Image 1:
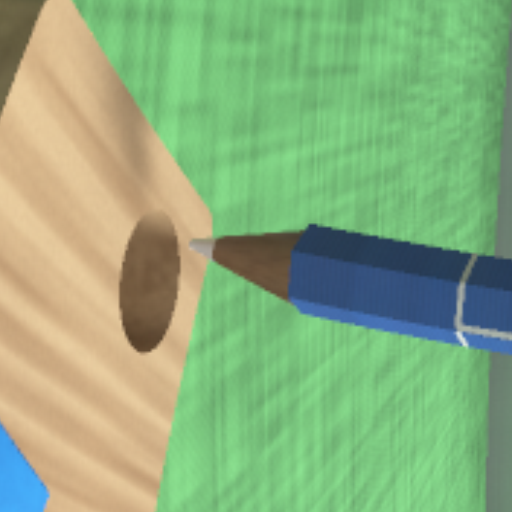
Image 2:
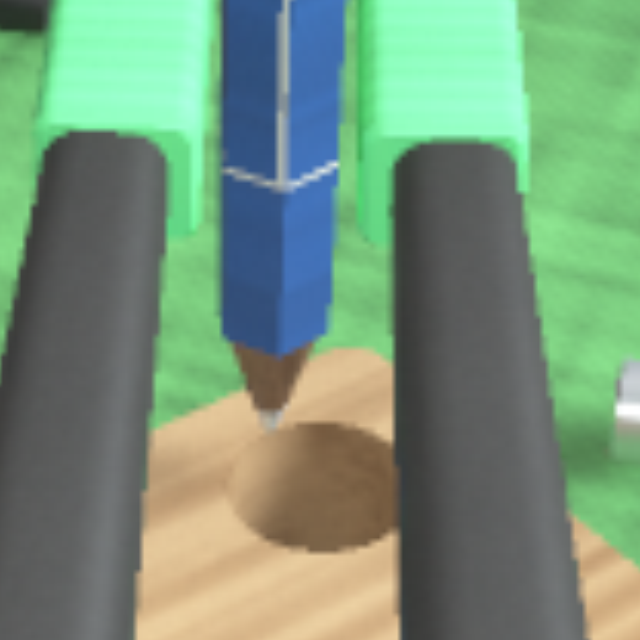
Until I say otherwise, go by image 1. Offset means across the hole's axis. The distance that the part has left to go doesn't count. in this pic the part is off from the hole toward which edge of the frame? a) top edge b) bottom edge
a

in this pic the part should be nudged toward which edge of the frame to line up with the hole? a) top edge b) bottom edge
b

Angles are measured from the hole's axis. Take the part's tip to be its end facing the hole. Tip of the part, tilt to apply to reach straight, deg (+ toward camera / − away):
4.6°

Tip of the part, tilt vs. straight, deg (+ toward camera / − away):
-4.6°

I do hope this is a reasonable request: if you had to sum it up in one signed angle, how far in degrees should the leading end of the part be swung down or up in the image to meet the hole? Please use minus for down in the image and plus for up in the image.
-3.6°

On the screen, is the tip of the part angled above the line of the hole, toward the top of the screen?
Yes
